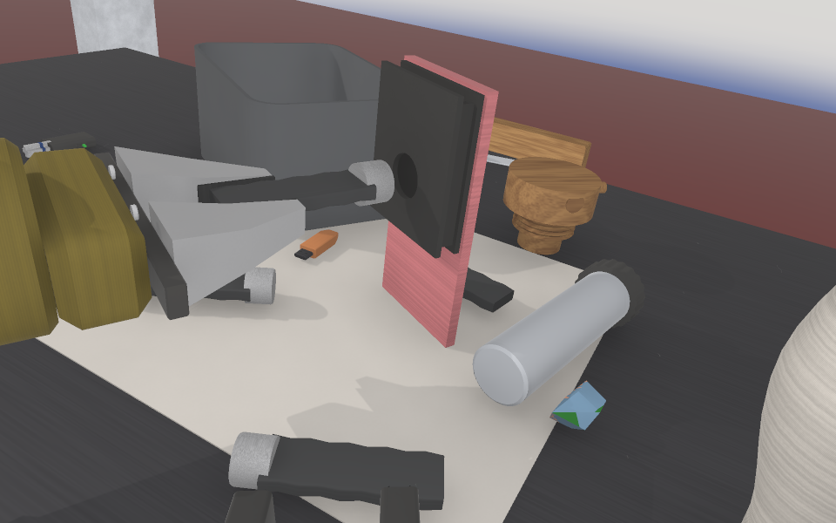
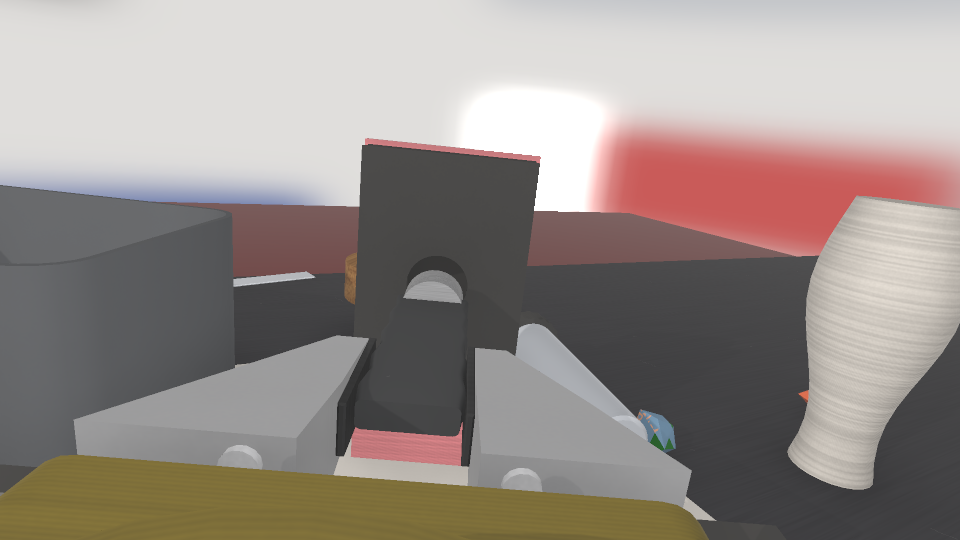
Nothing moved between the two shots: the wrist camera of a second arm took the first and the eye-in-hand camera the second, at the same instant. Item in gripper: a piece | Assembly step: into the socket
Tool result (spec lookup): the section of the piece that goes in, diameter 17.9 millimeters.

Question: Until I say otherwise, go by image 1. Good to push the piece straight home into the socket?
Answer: Yes. It's lined up and straight, so push it straight in.
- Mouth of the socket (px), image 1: (404, 176)
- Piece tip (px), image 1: (383, 180)
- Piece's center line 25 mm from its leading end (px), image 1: (330, 188)
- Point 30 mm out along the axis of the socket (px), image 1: (343, 185)
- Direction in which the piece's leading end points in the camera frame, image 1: [0.83, -0.20, 0.52]
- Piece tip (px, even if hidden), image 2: (434, 297)
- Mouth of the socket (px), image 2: (436, 285)
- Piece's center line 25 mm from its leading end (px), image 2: (428, 326)
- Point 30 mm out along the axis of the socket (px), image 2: (429, 316)
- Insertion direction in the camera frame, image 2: [-0.01, -0.26, 0.97]
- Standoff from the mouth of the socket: 10 mm
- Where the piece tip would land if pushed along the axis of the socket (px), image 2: (436, 287)
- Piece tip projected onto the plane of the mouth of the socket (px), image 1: (404, 177)
